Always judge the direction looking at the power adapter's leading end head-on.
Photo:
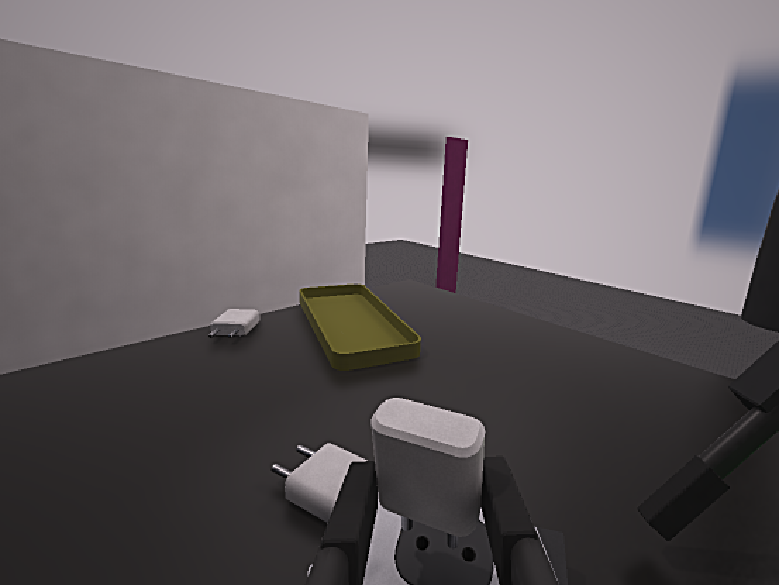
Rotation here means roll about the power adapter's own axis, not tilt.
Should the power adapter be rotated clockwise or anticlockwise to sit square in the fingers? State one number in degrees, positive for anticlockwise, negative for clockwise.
-23

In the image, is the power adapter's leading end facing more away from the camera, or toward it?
Away
